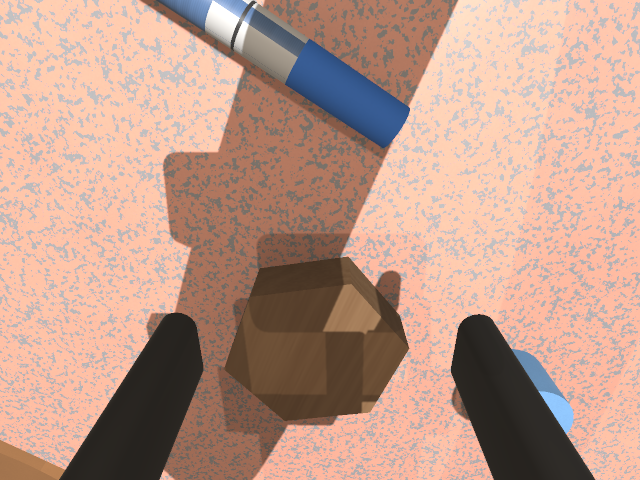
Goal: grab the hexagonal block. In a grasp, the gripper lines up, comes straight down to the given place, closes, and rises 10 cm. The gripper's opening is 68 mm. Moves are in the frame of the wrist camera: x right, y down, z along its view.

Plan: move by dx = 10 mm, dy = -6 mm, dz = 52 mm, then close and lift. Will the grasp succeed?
No

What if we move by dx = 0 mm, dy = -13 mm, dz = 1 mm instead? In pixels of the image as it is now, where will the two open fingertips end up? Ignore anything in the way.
(202, 294) and (451, 296)

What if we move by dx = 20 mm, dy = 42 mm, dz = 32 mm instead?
(284, 438) and (476, 440)
